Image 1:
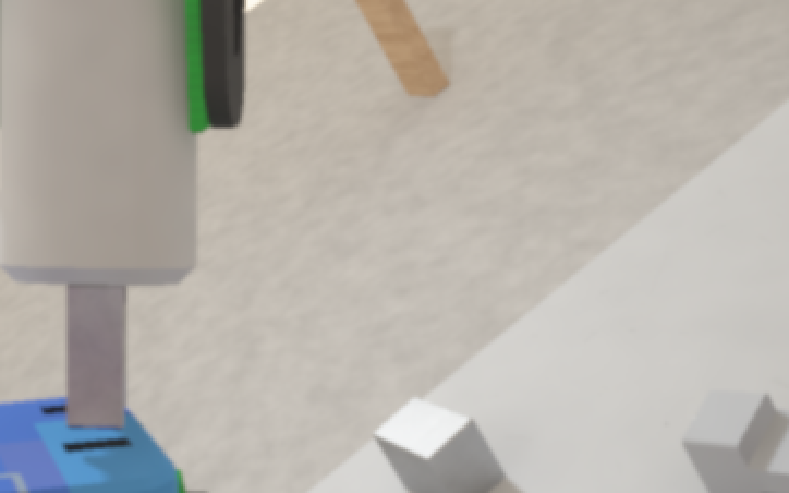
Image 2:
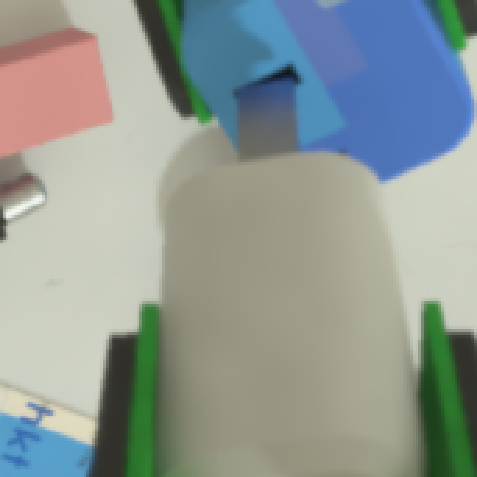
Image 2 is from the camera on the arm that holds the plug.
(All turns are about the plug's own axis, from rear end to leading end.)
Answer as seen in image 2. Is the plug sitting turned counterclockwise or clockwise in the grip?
counterclockwise
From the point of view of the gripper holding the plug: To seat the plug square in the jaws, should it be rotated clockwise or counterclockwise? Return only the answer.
clockwise
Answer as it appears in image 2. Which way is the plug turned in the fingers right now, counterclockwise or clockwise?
counterclockwise
